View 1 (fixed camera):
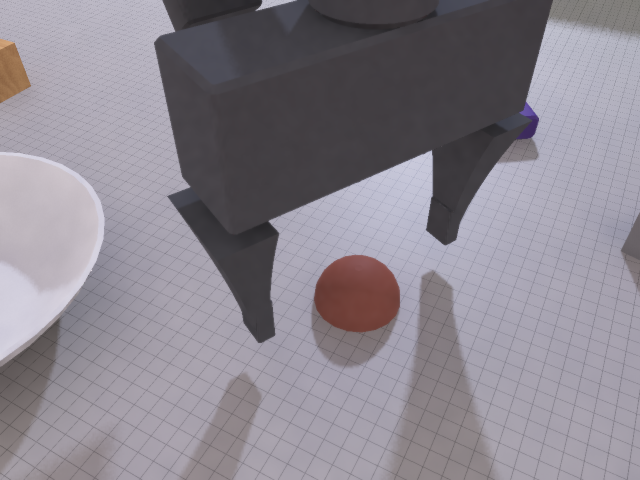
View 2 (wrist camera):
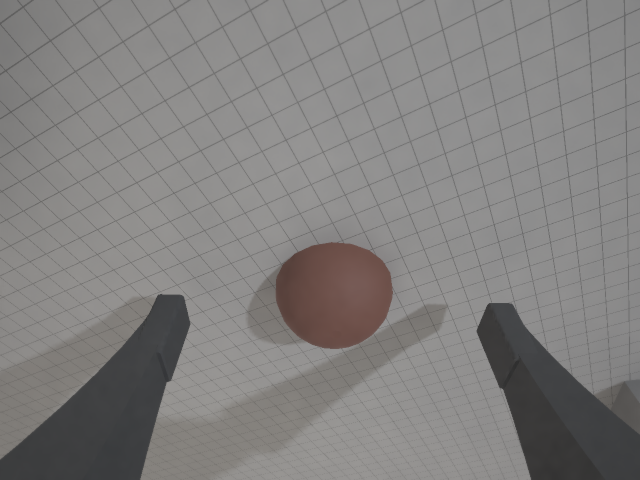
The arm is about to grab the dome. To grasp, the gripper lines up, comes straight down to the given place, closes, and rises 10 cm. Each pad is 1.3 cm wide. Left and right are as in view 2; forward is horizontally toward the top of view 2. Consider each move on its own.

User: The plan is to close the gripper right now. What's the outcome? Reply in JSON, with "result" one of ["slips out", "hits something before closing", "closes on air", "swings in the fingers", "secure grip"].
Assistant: {"result": "slips out"}

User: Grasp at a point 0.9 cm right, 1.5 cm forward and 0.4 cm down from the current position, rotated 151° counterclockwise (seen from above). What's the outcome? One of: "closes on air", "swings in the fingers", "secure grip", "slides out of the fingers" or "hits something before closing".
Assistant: slides out of the fingers
